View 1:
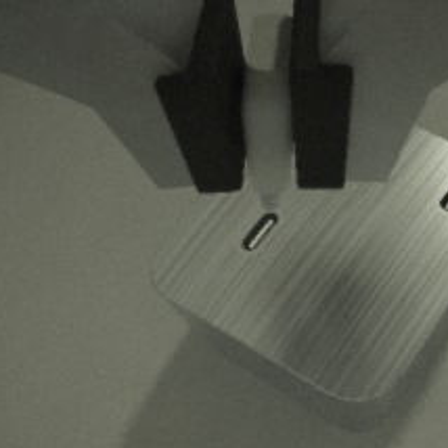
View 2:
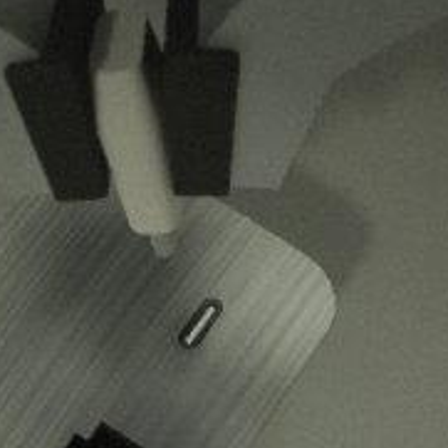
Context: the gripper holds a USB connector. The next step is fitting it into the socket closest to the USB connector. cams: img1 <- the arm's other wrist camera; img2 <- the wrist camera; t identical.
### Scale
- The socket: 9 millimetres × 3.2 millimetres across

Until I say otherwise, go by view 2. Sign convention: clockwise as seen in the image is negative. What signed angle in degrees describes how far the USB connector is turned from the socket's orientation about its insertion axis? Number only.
33
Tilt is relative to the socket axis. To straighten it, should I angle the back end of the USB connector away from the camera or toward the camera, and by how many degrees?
Toward the camera, 5 degrees
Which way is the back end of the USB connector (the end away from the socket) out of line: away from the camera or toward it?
Away from the camera
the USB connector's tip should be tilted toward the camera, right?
no
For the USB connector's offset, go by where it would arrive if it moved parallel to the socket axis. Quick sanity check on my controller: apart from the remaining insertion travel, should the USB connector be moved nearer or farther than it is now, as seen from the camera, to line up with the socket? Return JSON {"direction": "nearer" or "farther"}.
{"direction": "nearer"}
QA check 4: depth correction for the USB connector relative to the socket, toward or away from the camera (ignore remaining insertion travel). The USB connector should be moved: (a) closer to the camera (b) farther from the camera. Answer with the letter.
a
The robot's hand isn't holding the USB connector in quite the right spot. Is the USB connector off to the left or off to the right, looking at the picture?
It's off to the left.
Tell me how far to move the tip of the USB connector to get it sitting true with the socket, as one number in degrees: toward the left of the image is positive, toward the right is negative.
10°
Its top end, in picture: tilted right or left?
left
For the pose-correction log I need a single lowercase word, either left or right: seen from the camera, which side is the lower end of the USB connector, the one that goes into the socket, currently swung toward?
right
